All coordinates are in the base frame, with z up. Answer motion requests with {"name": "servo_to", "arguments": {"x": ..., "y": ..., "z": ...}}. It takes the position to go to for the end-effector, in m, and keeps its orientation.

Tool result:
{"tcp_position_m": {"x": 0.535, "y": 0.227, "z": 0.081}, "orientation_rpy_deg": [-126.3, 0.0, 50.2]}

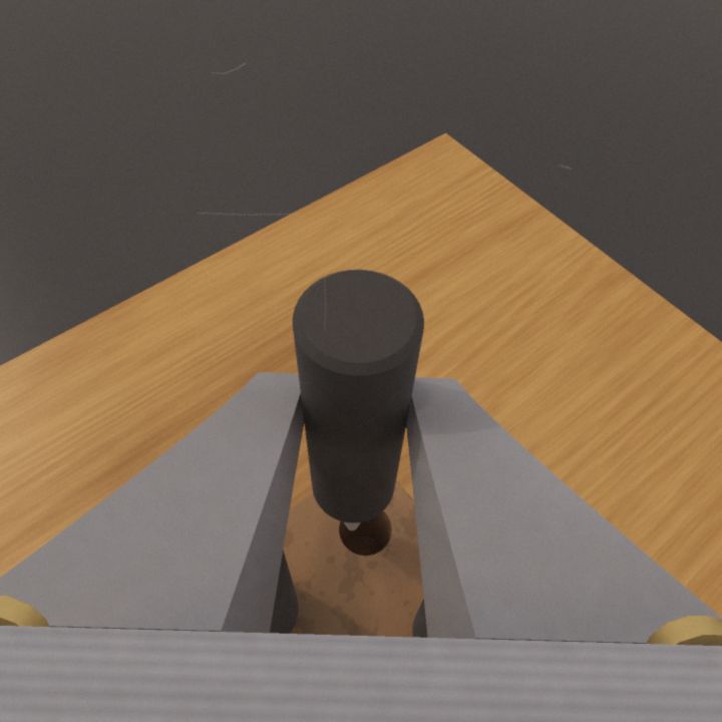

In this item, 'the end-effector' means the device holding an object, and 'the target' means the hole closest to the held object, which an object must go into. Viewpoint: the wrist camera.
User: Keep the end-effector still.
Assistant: {"name": "servo_to", "arguments": {"x": 0.535, "y": 0.227, "z": 0.081}}
